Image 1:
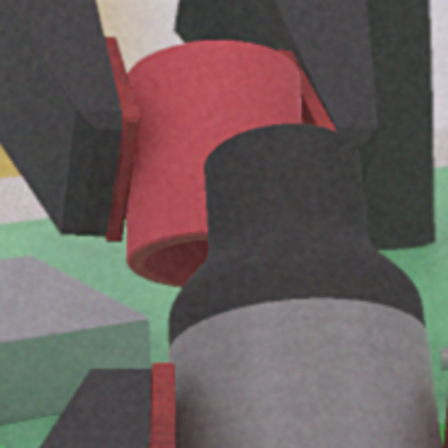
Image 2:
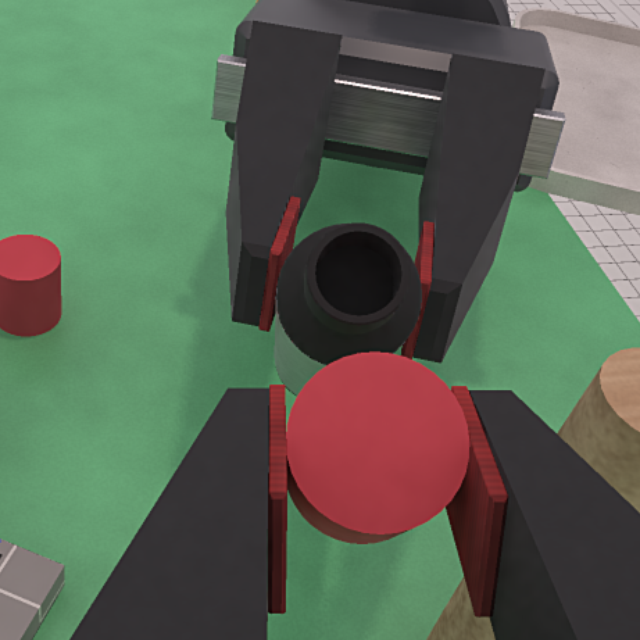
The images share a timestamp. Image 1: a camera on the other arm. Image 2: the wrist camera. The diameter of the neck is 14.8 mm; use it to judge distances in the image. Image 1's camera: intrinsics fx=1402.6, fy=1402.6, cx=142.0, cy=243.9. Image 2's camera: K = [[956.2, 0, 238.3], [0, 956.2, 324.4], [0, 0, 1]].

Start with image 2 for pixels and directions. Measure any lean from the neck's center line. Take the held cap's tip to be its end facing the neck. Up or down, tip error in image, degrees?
Down 7.0°
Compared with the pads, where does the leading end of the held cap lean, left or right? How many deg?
0.2 deg right
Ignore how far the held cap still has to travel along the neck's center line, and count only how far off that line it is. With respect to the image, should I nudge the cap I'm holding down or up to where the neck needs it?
up
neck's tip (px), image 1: [281, 161]
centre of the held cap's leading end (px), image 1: [217, 263]
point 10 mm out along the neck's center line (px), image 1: [273, 73]
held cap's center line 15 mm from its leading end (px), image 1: [214, 141]
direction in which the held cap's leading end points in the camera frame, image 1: [0.01, 0.94, -0.33]
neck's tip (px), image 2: [358, 273]
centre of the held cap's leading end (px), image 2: [359, 466]
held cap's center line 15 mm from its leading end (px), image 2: [370, 450]
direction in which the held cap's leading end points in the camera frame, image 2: [0.03, 0.27, 0.96]
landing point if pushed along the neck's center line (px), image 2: [358, 466]
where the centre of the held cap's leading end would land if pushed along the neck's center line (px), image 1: [218, 278]
